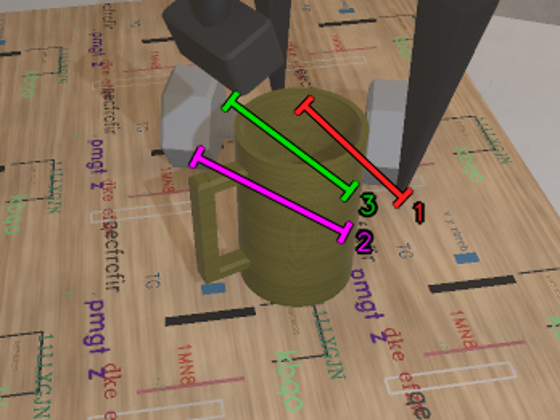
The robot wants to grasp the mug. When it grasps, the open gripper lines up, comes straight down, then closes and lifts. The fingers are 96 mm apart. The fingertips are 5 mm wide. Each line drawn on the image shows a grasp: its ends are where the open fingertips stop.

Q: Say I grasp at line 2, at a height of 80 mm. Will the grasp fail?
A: No.
